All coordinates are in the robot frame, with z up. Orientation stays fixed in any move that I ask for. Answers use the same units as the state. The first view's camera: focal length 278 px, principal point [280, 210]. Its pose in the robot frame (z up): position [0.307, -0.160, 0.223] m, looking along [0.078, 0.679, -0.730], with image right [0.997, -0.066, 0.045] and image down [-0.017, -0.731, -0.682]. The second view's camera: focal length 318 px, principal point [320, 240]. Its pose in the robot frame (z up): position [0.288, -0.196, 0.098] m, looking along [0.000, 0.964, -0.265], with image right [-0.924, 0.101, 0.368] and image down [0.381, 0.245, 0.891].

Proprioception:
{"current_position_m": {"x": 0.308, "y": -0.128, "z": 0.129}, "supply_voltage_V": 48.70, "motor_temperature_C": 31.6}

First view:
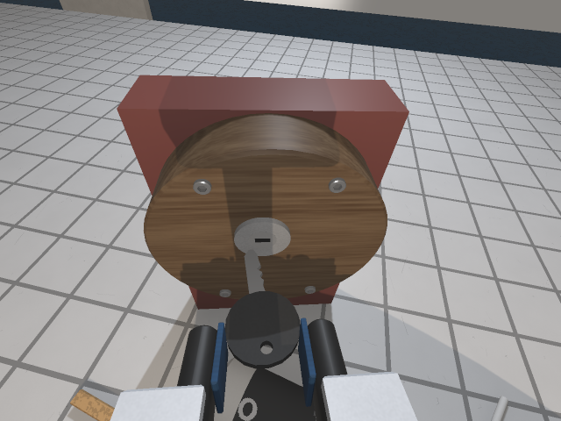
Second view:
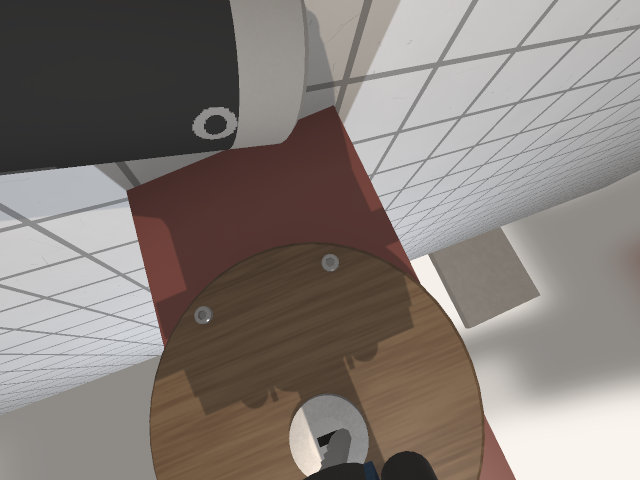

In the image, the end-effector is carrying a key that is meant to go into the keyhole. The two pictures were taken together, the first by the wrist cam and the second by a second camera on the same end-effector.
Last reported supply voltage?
48.70 V
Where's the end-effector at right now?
{"x": 0.308, "y": -0.128, "z": 0.129}
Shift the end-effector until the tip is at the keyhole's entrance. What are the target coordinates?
{"x": 0.313, "y": -0.123, "z": 0.130}
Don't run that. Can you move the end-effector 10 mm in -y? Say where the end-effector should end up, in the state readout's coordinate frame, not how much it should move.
{"x": 0.308, "y": -0.138, "z": 0.129}
